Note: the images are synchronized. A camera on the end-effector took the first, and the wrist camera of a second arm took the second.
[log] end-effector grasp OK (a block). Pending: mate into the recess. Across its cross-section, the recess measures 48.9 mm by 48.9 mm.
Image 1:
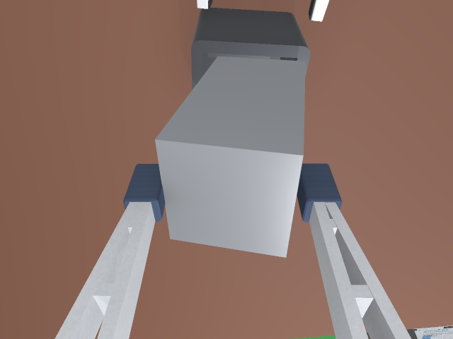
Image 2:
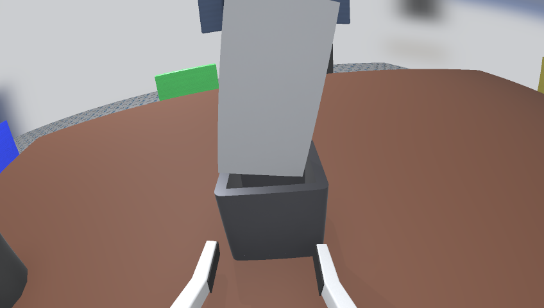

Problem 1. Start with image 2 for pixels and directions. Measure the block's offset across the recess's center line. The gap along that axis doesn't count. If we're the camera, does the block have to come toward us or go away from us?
away from us
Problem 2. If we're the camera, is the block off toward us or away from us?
toward us
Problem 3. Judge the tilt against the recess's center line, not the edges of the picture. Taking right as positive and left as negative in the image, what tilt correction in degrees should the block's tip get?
11°
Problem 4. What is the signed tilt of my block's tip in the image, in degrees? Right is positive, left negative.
-11°
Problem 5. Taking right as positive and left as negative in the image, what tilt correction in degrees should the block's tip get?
11°
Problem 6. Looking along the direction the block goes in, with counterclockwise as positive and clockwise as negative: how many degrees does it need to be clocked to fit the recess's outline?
-4°
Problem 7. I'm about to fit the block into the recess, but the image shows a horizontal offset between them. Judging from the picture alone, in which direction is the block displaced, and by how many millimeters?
Left, 6 mm.
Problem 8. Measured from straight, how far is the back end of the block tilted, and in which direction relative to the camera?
6°, toward the camera
